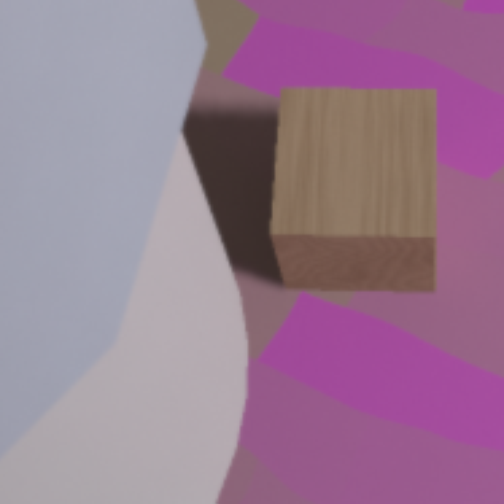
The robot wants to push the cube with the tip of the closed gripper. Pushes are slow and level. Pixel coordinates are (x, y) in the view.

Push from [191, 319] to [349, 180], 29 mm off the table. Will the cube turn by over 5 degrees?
No
